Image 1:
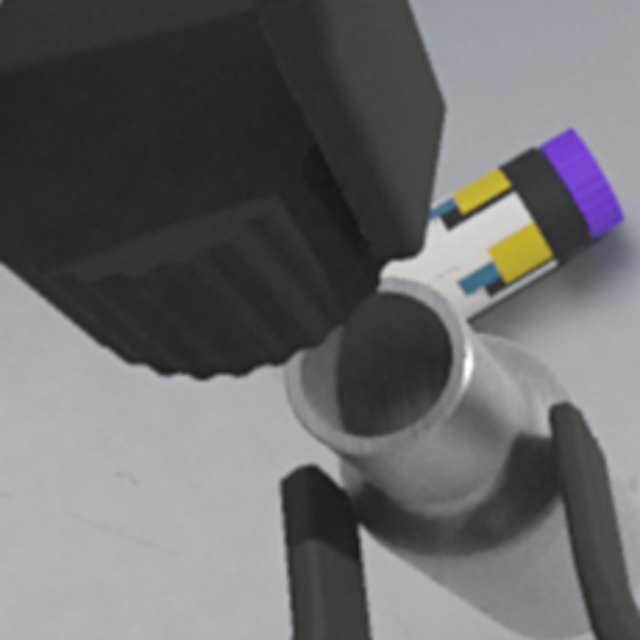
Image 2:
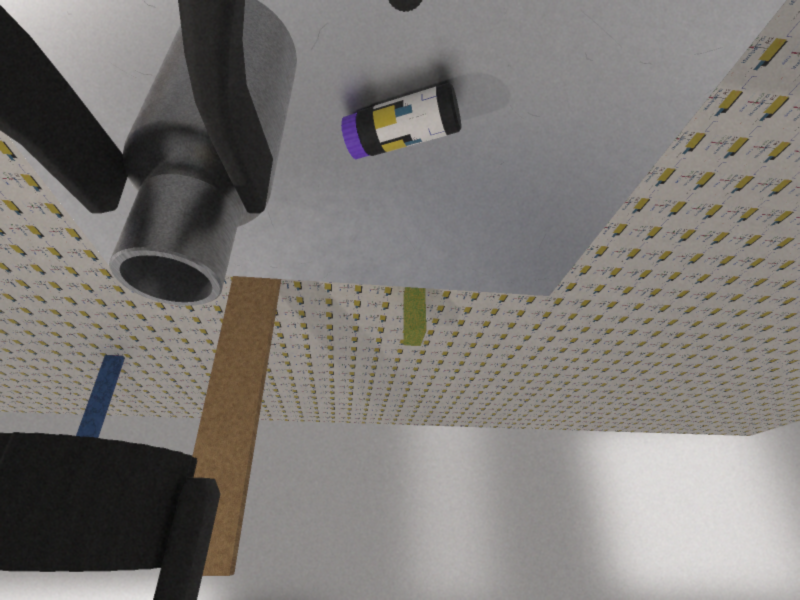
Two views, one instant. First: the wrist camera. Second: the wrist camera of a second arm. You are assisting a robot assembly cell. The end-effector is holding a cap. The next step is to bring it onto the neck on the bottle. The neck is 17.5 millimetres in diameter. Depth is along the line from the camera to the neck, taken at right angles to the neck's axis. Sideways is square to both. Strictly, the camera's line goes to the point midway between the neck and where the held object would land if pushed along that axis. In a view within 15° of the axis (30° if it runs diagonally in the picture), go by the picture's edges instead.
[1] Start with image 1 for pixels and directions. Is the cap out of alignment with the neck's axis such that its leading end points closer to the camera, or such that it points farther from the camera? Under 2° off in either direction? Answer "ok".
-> ok
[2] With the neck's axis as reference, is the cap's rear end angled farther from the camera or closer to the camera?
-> Farther
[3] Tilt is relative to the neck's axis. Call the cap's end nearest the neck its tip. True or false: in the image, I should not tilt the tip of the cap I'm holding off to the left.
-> True
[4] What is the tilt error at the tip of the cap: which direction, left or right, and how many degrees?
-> Left, 4°
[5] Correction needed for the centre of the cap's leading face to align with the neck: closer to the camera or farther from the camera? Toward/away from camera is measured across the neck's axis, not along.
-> Farther
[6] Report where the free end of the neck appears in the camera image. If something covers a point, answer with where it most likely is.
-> [376, 363]
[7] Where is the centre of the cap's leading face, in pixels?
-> [232, 221]
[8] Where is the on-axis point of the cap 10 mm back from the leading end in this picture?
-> [157, 130]
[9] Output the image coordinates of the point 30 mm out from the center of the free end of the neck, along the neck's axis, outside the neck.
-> [209, 191]
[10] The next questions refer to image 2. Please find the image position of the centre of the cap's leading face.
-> [100, 451]
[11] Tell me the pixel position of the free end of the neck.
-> [167, 280]
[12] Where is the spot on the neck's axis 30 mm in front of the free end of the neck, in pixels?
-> [107, 466]
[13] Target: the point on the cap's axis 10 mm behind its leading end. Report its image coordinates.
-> [72, 535]
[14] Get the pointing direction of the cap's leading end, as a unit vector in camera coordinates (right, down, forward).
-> [0.04, -0.88, 0.47]
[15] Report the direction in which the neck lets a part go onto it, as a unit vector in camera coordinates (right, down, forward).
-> [0.00, -0.86, 0.52]
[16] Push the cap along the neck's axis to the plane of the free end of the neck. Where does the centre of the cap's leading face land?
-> [159, 275]
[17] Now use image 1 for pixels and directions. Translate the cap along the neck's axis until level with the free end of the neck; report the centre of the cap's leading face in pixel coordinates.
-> [385, 377]
